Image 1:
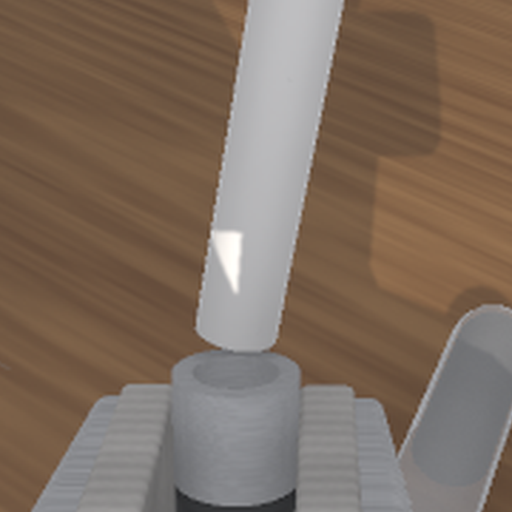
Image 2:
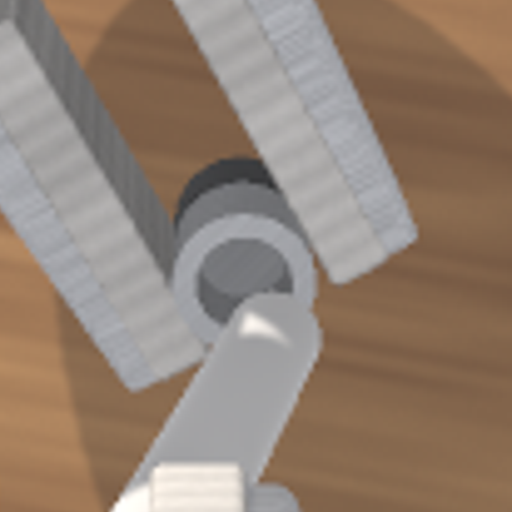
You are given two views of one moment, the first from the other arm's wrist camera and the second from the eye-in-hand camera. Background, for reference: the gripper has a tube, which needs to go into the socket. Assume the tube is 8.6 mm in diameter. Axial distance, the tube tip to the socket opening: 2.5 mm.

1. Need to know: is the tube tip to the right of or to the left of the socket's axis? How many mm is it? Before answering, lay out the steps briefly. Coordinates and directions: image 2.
Tip at (274, 337), socket at (244, 284)
Gap along the axis ≈ 2.5 mm
Pushed straight in, it lands at (273, 329)
Its miss has a component of 25.7 px to the right
Scale that way ≈ 10.8 px/mm
Offset = 25.7 / 10.8 = 2.4 mm
Answer: 2.4 mm right
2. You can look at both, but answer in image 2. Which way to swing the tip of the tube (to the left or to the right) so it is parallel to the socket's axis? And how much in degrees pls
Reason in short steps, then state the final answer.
Tip at (274, 337)
30 mm back along its center line: (213, 449)
If it were straight, that would be at (285, 450)
The difference has a component of 72.1 px to the left
At about 12.47 px/mm, that's 72.1 / 12.47 = 5.8 mm
Its tail end leans asin(5.8 / 30) = 11° that way, so its tip points to the right
Answer: 11° left
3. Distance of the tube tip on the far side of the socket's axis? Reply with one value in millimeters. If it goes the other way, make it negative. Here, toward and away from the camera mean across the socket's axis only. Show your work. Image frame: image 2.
Image 2: tip at (274, 337), socket at (244, 284)
Image 1: tip at (236, 332), socket at (236, 372)
Let g be the gap along the axis, d the offset away from image 2's camera, and s the offset to the right in image 2
s ≈ 2.4 mm
In image 2 it looks 5.0 mm out along the axis: 0.28 g + 0.96 d - 0.02 s = 5.0
In image 1 it looks 4.2 mm out along the axis: 0.92 g + 0.34 d + 0.18 s = 4.2
Solving: g = 2.4 mm, d = 4.6 mm
Answer: +4.6
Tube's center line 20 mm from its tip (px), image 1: (268, 153)
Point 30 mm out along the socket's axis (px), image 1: (235, 77)
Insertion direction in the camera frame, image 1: [-0.03, 0.91, 0.41]
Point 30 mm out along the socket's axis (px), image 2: (250, 390)
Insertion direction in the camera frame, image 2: [-0.03, -0.36, 0.93]
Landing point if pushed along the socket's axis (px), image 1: (236, 353)
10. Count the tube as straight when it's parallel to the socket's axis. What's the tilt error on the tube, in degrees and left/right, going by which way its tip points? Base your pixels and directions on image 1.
9° left
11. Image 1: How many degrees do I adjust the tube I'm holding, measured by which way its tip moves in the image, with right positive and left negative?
9°
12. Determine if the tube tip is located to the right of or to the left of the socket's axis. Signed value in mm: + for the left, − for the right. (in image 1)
0.0
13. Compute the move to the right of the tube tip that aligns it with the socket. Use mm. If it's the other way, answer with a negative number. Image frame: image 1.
0.0
